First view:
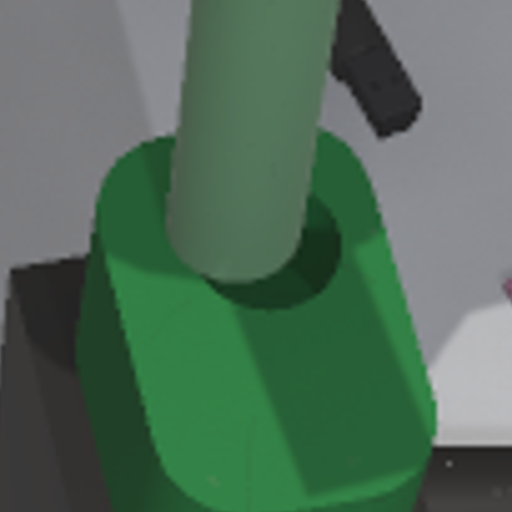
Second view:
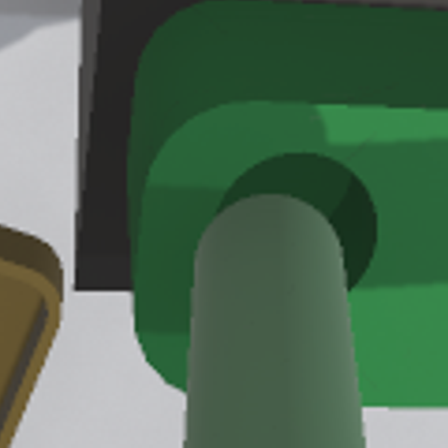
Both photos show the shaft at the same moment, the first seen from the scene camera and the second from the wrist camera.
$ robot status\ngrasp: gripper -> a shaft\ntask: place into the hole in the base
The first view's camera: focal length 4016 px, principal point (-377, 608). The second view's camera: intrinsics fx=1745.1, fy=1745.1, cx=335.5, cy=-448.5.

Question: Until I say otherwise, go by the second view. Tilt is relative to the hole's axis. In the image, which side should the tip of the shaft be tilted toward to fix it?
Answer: Left

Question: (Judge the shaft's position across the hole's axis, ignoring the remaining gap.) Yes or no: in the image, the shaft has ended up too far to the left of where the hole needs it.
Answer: Yes

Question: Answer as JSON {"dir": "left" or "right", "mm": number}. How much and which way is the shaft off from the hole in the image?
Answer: {"dir": "left", "mm": 4}

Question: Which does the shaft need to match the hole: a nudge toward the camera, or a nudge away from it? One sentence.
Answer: It needs a nudge toward the camera.

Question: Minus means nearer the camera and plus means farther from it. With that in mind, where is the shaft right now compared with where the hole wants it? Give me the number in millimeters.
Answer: +2 mm
